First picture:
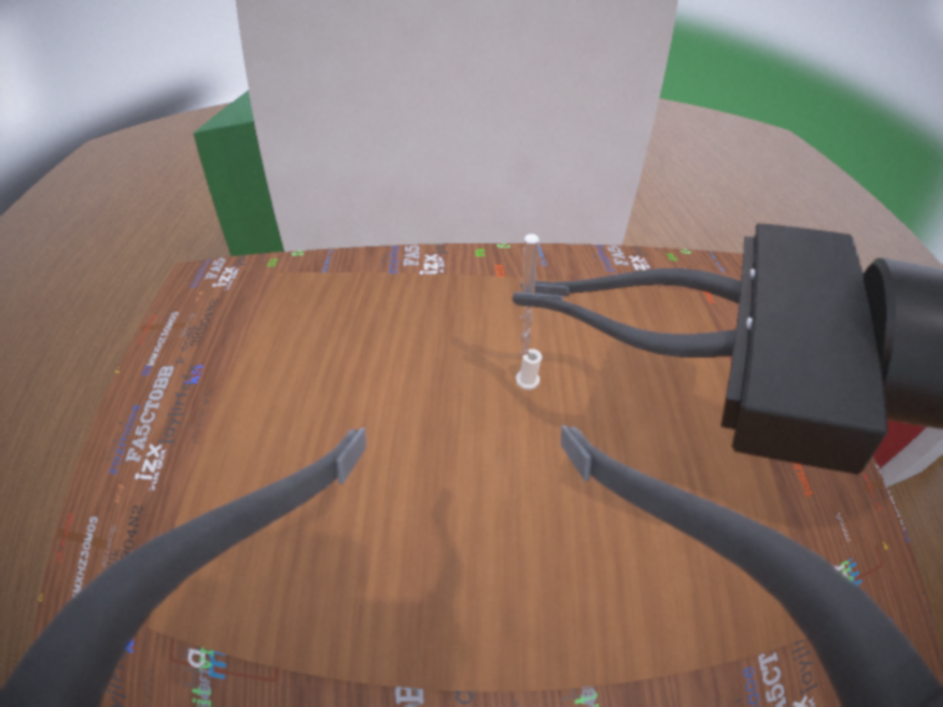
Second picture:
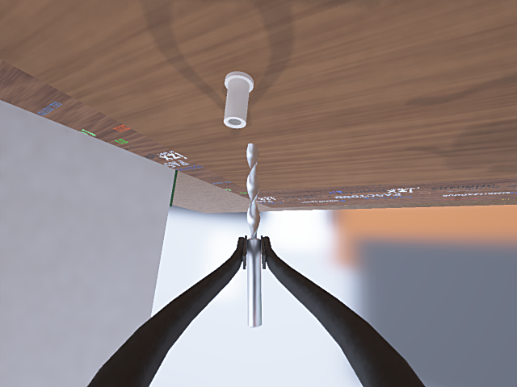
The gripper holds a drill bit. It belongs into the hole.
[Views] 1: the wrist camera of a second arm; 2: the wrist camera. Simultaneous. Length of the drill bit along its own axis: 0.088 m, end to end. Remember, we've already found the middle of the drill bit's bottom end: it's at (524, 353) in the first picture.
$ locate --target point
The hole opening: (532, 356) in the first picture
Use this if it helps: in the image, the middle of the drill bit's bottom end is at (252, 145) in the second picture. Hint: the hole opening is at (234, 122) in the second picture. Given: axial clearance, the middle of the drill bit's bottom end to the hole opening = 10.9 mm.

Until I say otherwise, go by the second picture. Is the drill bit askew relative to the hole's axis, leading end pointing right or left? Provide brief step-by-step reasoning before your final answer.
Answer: Leading end at (252, 145)
50 mm back along its center line: (253, 241)
If it were straight, that would be at (244, 241)
The difference has a component of 9.8 px right
At about 2.06 px/mm, that's 9.8 / 2.06 = 4.8 mm
Its back end leans asin(4.8 / 50) = 6° that way, so its leading end points left
So: Left
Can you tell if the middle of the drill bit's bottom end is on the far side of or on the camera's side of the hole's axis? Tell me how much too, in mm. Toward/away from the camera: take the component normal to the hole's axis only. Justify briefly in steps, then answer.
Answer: The second picture: leading end at (252, 145), hole at (234, 122)
The first picture: leading end at (524, 353), hole at (532, 356)
Let g be the gap along the axis, d the offset away from the second picture's camera, and s the offset to the right in the second picture
s ≈ 10.7 mm
In the second picture it looks 10.1 mm out along the axis: 0.87 g + 0.49 d - 0.02 s = 10.1
In the first picture it looks -5.3 mm across the axis (right is positive): -0.94 d - 0.34 s = -5.3
Solving: g = 10.9 mm, d = 1.8 mm
So: 1.8 mm to the far side
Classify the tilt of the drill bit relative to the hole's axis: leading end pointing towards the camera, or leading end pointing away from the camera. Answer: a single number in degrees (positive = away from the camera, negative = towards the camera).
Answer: -2
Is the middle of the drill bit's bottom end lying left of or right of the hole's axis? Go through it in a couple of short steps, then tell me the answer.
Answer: Leading end at (252, 145), hole at (234, 122)
Gap along the axis ≈ 10.9 mm
Pushed straight in, it lands at (254, 126)
Its miss has a component of 20.1 px right
Scale that way ≈ 1.88 px/mm
Offset = 20.1 / 1.88 = 10.7 mm
So: Right
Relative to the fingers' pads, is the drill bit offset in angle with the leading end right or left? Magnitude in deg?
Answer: 0 degrees
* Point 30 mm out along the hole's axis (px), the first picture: (539, 322)
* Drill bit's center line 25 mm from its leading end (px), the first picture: (526, 326)
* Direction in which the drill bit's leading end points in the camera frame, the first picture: [0.05, 0.62, 0.78]
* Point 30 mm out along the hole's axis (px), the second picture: (228, 176)
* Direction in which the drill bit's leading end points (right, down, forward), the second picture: [-0.01, -0.98, 0.20]
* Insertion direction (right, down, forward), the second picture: [0.08, -0.97, 0.24]
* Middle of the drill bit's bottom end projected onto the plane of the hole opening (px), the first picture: (522, 365)
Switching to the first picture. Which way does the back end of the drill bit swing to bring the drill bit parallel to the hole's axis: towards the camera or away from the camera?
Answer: Away
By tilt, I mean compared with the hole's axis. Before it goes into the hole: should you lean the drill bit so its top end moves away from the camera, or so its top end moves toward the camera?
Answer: away
